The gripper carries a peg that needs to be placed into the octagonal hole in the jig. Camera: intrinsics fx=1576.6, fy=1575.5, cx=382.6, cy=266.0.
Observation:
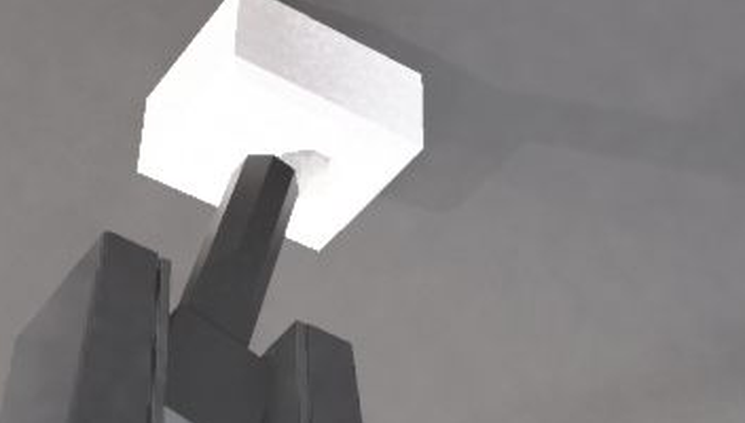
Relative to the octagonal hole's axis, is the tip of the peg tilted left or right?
right
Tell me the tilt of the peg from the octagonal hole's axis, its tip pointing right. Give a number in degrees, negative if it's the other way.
8.9
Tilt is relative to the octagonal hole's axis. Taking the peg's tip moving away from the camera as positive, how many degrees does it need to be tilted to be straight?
-13.9°
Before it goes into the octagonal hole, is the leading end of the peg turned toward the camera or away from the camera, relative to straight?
away
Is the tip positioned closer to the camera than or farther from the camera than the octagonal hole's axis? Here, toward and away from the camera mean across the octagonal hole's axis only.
closer
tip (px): (266, 181)
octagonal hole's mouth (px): (305, 176)
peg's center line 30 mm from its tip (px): (202, 355)
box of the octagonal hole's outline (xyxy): [269, 150, 341, 200]
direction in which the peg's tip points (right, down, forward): [0.13, -0.57, 0.81]
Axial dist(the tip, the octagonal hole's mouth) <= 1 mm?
no
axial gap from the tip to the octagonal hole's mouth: 9.0 mm
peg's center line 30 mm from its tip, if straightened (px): (251, 413)
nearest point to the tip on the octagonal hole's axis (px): (302, 235)
